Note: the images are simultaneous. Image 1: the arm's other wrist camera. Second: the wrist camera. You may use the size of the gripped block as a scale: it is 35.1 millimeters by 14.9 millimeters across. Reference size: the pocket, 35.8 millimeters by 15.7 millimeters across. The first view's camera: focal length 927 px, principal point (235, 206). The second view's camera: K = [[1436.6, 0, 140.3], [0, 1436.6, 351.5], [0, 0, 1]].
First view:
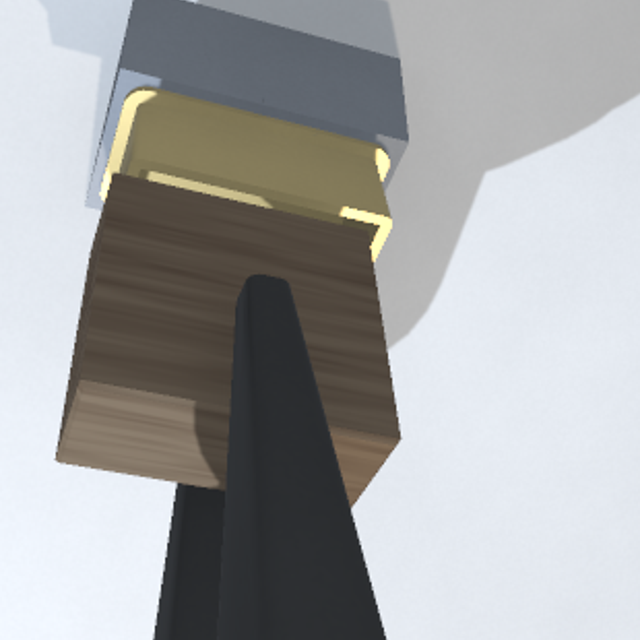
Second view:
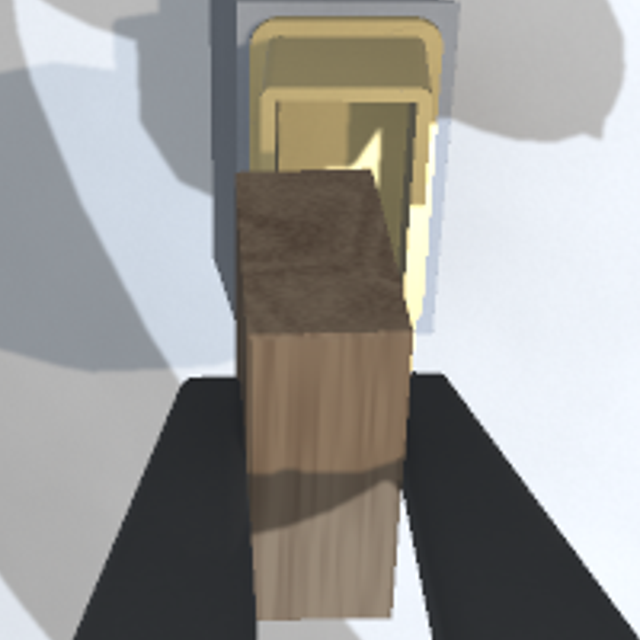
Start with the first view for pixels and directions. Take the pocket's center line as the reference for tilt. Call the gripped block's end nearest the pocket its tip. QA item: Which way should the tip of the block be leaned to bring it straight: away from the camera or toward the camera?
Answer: The tip should be leaned 5° away from the camera.
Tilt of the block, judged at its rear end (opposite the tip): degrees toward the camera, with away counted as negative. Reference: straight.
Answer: -5°
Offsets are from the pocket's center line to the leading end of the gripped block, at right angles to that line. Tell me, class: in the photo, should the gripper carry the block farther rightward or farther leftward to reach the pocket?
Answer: It should carry it farther rightward.
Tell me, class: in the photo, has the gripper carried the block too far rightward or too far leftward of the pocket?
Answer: It has carried it too far leftward.
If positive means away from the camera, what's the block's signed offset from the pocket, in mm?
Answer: -5.7 mm
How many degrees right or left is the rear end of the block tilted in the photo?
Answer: 2° left.
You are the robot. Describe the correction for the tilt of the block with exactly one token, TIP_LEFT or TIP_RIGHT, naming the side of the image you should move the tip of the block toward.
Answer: TIP_LEFT
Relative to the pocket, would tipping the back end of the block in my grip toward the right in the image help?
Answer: Yes
